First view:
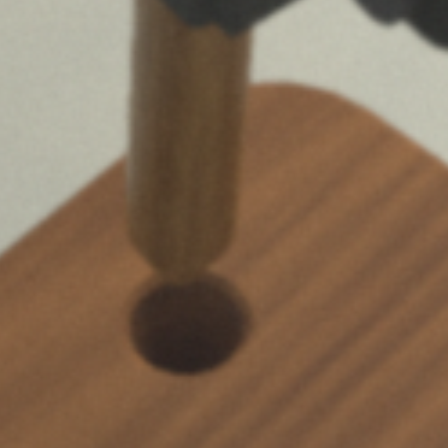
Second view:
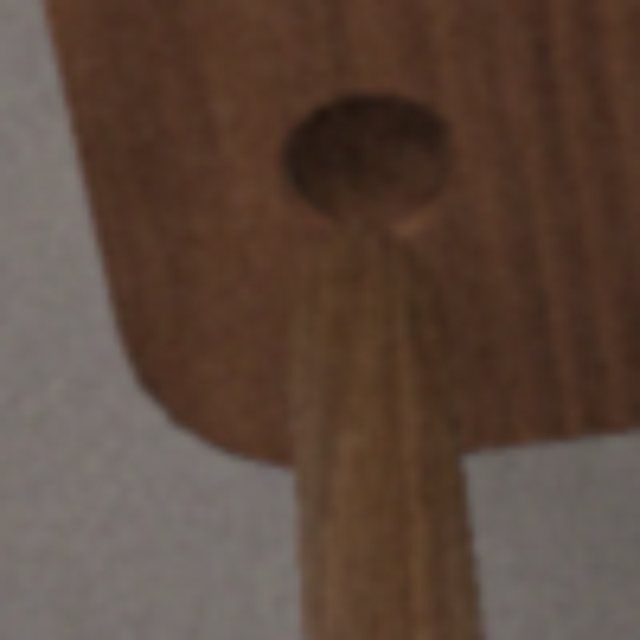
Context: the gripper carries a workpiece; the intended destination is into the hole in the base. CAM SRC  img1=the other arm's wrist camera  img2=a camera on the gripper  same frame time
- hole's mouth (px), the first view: (186, 322)
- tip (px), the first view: (178, 264)
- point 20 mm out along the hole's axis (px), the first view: (184, 161)
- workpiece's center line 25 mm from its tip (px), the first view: (192, 41)
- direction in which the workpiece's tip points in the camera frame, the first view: [-0.09, 0.66, 0.74]
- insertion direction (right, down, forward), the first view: [-0.05, 0.65, 0.76]
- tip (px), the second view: (360, 248)
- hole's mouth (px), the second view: (370, 169)
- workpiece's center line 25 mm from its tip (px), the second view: (386, 555)
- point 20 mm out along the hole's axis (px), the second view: (383, 405)
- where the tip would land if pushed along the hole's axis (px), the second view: (357, 170)
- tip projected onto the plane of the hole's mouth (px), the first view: (179, 316)
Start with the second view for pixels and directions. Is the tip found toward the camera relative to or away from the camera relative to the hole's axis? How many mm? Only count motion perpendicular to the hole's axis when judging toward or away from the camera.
away, 0.1 mm
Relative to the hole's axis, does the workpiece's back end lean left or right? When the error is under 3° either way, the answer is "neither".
neither
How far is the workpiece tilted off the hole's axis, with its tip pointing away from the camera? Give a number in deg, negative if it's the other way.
3
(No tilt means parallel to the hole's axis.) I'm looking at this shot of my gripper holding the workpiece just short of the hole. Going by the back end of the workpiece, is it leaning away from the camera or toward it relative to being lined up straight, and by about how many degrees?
Toward the camera, 3°
